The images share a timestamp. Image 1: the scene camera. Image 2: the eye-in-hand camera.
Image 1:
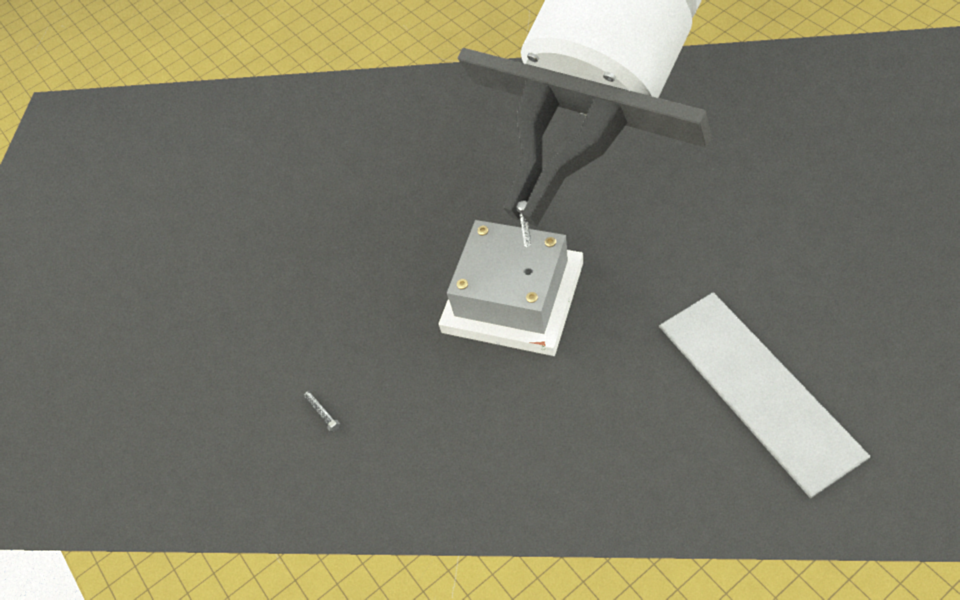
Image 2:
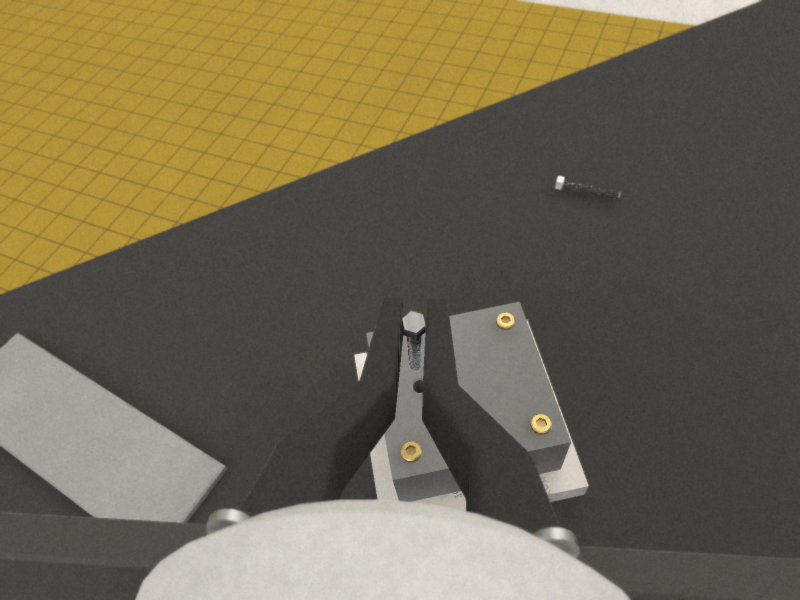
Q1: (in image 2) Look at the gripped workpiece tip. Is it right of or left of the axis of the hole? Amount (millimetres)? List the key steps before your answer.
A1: Tip at (415, 364), hole at (419, 385)
Gap along the axis ≈ 16.1 mm
Pushed straight in, it lands at (419, 395)
Its miss has a component of 1.5 px left
Scale that way ≈ 4.0 px/mm
Offset = 1.5 / 4.0 = 0.4 mm
Answer: left, 0.4 mm

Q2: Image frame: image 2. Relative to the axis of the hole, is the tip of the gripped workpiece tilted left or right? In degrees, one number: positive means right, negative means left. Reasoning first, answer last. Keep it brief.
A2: Tip at (415, 364)
20 mm back along its center line: (413, 327)
If it were straight, that would be at (408, 316)
The difference has a component of 4.2 px right
At about 5.05 px/mm, that's 4.2 / 5.05 = 0.8 mm
Its tail end leans asin(0.8 / 20) = 2° that way, so its tip points left
Answer: -2

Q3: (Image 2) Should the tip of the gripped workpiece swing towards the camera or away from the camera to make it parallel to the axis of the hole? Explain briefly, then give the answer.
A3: If it were straight, the gripped workpiece would be seen about 29° from end-on
It's seen about 21° from end-on
Its tail end leans 29 - 21 = 8° towards the camera, so its tip points away from the camera
Answer: towards

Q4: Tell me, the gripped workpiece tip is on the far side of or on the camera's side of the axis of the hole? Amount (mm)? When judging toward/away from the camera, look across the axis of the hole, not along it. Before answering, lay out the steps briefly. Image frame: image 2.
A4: Image 2: tip at (415, 364), hole at (419, 385)
Image 1: tip at (527, 244), hole at (528, 271)
Let g be the gap along the axis, d the offset away from image 2's camera, and s the offset to the right in image 2
s ≈ -0.4 mm
In image 2 it looks 4.8 mm out along the axis: 0.45 g + 0.89 d = 4.8
In image 1 it looks 11.1 mm out along the axis: 0.58 g - 0.72 d + 0.38 s = 11.1
Solving: g = 16.0 mm, d = -2.7 mm
Answer: camera's side, 2.7 mm
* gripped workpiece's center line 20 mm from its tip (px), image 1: (523, 209)
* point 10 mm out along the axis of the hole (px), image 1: (526, 257)
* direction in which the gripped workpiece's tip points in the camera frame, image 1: [0.13, 0.65, 0.75]
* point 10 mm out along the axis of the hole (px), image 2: (417, 367)
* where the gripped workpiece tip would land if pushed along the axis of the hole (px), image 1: (531, 266)

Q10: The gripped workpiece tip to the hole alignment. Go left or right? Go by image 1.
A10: left
